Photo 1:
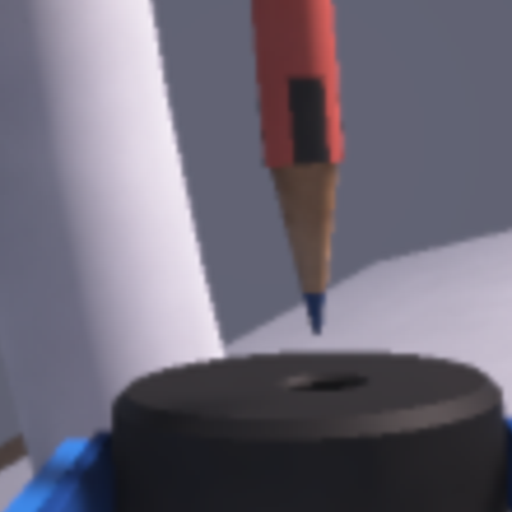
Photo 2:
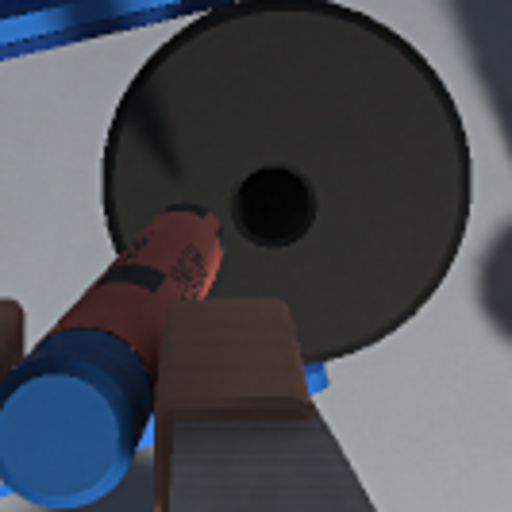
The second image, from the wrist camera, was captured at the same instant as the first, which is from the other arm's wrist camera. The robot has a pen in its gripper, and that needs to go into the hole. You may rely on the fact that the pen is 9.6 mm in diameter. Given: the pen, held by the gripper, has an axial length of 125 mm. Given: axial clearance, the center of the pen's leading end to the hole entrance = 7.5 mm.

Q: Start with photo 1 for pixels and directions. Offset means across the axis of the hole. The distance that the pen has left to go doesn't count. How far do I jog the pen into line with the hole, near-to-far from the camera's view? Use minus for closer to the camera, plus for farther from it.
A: +10 mm

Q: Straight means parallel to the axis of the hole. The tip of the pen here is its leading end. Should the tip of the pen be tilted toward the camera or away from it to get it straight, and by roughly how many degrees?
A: Toward the camera, 2°

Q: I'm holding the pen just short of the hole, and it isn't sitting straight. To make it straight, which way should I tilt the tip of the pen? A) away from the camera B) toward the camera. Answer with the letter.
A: B
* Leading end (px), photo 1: [317, 334]
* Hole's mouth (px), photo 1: [323, 382]
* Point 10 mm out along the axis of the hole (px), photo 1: [320, 303]
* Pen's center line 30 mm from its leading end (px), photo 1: [297, 84]
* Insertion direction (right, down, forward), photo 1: [0.04, 1.00, -0.04]
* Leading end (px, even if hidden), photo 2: [197, 224]
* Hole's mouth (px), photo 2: [273, 204]
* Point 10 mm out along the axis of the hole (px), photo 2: [274, 214]
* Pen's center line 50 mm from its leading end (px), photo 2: [163, 275]
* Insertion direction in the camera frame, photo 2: [0.03, -0.07, 1.00]
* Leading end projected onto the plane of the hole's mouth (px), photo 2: [199, 217]
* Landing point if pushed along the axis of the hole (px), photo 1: [319, 398]
